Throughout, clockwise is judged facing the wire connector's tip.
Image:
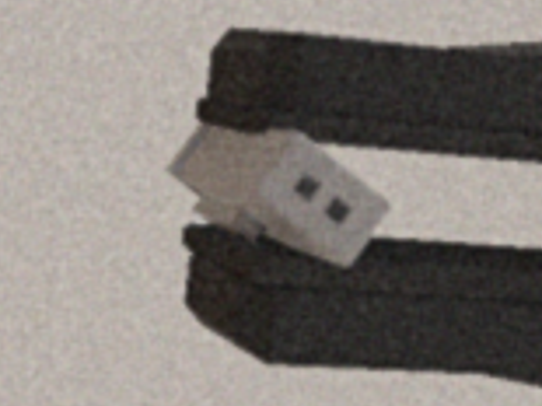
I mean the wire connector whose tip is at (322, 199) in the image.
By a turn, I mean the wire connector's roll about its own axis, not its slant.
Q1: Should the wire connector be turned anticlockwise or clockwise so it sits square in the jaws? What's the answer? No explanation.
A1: Anticlockwise
